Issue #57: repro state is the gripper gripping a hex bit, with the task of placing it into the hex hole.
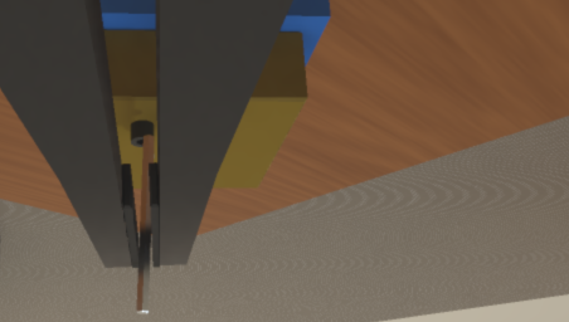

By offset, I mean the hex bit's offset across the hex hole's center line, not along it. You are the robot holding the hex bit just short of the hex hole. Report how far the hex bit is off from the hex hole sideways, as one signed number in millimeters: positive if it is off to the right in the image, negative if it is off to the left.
+1.7 mm
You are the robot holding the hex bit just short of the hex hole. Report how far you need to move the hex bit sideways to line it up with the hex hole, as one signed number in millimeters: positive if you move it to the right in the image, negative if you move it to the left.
-1.7 mm
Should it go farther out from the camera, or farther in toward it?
Farther out from the camera, 8.1 mm.
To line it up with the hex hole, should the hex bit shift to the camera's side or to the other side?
the other side
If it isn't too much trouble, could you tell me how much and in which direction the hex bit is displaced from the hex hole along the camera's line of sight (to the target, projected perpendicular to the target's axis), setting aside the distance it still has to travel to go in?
8.1 mm toward the camera
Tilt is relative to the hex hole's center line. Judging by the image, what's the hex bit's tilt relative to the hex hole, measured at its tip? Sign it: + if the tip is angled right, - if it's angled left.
3°
